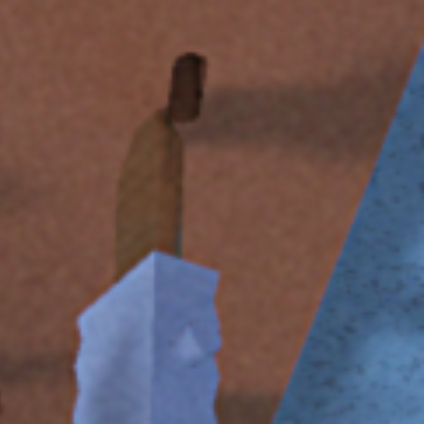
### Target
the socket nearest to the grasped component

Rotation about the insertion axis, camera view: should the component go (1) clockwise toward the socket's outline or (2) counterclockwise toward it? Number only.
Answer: 2

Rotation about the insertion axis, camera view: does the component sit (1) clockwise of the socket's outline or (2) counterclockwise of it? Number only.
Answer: 1

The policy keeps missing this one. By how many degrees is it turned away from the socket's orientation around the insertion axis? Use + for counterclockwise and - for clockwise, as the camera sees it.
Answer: -26.9°

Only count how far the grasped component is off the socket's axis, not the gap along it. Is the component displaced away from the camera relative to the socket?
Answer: Yes

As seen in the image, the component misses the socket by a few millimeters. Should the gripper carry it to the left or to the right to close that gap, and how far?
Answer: To the right, 2.8 mm

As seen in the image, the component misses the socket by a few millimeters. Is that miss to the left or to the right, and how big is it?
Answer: To the left, 2.8 mm
